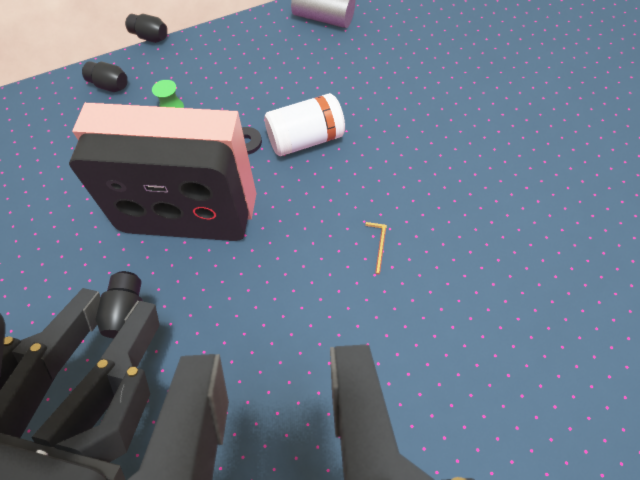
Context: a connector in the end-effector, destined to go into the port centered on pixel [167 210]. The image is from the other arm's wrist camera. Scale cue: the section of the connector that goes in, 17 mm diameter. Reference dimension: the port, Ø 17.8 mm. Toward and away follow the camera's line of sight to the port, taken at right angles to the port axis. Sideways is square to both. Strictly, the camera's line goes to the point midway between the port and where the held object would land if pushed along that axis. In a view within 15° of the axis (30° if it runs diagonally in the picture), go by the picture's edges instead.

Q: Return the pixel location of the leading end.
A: [126, 275]
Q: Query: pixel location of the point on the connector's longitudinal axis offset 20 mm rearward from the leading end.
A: [119, 308]
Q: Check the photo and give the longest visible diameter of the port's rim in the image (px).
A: 29
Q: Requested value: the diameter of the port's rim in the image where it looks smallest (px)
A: 13
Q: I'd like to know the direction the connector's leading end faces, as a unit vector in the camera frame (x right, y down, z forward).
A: [0.00, -0.86, 0.51]
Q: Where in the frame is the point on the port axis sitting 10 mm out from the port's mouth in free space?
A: [163, 223]
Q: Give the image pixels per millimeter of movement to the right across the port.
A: 1.6
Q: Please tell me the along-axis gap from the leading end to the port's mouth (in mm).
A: 53
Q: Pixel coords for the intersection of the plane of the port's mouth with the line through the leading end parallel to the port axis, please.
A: [150, 198]
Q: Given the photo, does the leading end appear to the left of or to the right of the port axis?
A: Left
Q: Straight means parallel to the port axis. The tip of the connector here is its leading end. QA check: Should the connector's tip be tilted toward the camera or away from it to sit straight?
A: The tip should be tilted 3° toward the camera.
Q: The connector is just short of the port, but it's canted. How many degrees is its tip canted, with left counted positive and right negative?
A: +4°
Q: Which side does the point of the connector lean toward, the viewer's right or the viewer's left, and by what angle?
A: The viewer's left, 4°
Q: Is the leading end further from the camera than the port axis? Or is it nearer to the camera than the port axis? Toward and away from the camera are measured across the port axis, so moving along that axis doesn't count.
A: Nearer
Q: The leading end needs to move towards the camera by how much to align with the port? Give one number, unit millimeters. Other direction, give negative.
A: -9
